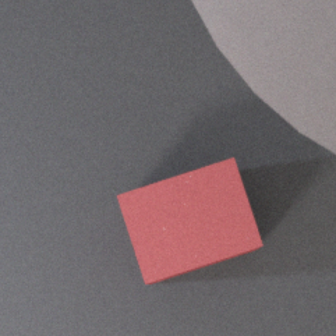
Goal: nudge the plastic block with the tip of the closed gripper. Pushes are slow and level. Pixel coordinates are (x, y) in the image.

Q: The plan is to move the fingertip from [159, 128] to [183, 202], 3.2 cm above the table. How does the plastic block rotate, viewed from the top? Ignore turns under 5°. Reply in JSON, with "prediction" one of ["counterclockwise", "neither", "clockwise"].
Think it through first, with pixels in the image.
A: In the image, it goes mostly down.
The center of mass is at [189, 224].
The push's line passes through the center of mass.
Pushing down, through the center of mass, slides it with almost no turn.
Answer: {"prediction": "neither"}
